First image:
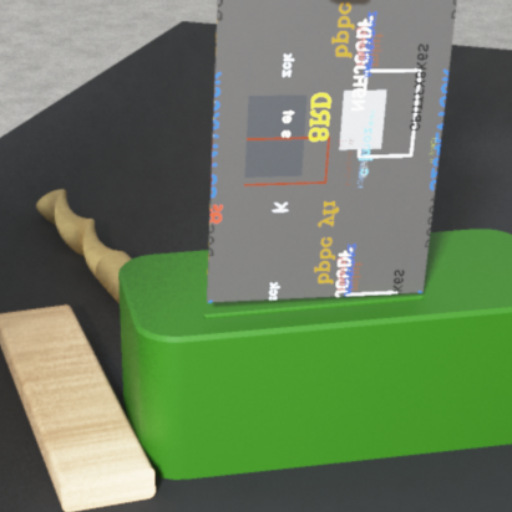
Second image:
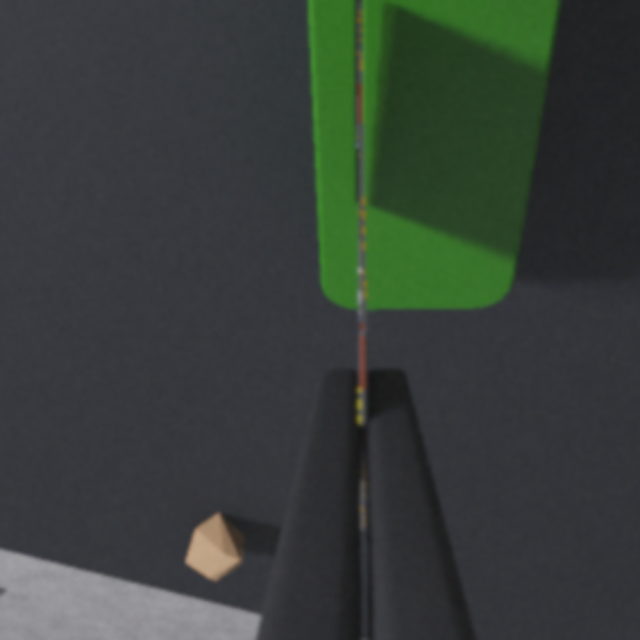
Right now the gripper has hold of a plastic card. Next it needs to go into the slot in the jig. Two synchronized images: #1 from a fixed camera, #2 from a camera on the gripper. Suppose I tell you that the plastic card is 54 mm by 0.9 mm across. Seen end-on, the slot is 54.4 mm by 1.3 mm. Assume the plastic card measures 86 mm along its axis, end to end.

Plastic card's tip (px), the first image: [316, 297]
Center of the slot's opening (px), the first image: [316, 307]
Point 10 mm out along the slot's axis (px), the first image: [317, 269]
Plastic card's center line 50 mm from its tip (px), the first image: [331, 96]
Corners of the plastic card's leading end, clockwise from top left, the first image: [212, 301], [416, 291], [417, 293], [212, 302]
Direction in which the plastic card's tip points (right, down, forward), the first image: [-0.04, 0.88, 0.47]
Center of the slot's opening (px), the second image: [359, 106]
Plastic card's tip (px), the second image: [359, 113]
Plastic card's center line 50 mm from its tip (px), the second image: [361, 276]
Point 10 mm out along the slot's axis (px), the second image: [360, 132]
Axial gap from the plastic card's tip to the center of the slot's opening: 2.6 mm
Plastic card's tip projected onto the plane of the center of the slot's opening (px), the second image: [359, 106]
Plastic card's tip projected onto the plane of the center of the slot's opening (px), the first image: [316, 307]
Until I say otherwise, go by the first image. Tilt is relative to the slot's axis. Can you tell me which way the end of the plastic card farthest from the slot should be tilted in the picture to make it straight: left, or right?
Left
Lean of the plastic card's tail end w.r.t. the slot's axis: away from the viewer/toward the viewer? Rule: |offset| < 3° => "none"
none
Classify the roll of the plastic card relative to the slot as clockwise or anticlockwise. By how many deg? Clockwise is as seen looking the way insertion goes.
0°
